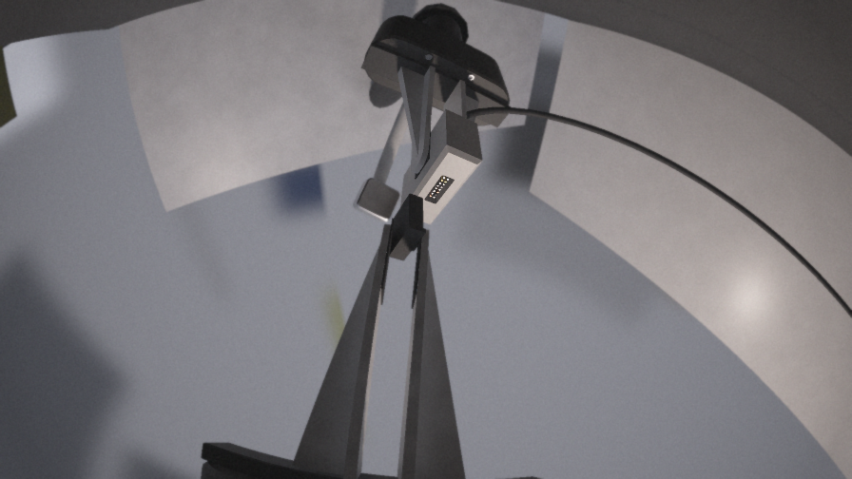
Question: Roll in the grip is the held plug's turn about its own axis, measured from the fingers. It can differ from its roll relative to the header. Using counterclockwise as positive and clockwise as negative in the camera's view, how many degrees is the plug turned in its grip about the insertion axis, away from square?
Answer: -20°

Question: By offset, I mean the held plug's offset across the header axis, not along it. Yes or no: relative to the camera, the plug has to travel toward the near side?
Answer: No

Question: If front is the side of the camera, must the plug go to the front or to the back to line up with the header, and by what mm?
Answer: To the back, 4 mm.

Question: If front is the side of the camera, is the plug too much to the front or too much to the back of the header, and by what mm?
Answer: Too much to the front, 4 mm.

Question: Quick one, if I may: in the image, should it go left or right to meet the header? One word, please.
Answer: right

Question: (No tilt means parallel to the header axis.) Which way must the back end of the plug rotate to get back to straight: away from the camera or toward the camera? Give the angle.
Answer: Away from the camera, 3°

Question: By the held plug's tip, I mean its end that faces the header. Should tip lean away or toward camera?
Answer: toward

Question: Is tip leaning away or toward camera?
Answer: away

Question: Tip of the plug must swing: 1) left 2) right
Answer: 2

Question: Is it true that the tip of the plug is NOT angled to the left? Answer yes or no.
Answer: no
